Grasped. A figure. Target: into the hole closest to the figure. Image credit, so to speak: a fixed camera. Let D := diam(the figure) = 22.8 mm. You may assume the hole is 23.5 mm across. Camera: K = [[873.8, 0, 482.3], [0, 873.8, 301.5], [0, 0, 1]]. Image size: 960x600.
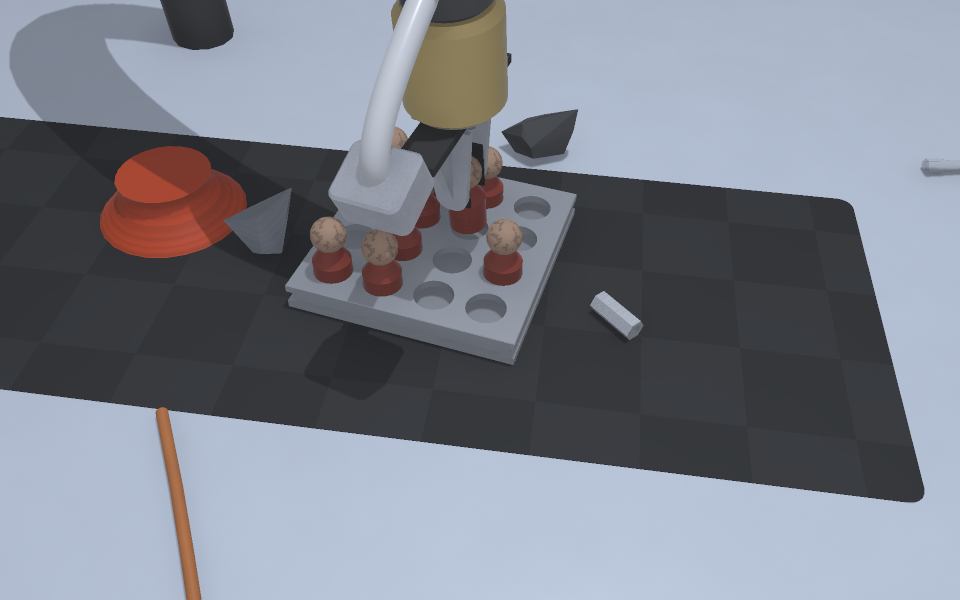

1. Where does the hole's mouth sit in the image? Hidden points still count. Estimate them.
(469, 227)
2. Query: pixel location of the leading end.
(468, 221)
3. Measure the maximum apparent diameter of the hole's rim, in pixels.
38 px
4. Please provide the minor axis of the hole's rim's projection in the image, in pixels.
25 px
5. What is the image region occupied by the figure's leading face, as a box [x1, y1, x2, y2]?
[450, 210, 485, 234]
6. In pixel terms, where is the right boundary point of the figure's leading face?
(486, 221)
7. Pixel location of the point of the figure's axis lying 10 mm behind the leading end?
(467, 209)
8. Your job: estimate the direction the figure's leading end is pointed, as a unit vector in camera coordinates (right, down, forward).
[0.04, 0.67, 0.74]
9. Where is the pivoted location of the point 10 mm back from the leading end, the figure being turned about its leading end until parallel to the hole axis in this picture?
(468, 209)
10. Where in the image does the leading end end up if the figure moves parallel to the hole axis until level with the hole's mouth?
(468, 229)
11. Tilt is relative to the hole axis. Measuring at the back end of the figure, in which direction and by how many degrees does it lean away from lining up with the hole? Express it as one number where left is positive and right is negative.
+3°
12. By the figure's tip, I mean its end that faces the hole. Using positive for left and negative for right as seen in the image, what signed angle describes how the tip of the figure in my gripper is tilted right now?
-3°
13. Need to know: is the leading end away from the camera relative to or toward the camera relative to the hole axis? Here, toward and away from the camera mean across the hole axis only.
toward
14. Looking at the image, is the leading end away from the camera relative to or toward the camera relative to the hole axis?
toward
